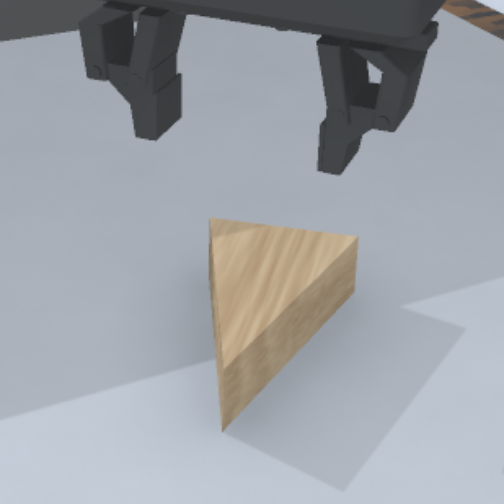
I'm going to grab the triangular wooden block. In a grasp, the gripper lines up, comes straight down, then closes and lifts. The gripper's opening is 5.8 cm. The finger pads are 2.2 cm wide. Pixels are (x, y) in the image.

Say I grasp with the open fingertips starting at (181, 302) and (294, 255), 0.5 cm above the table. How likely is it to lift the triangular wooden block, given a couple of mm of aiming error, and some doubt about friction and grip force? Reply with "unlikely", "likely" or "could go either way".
could go either way
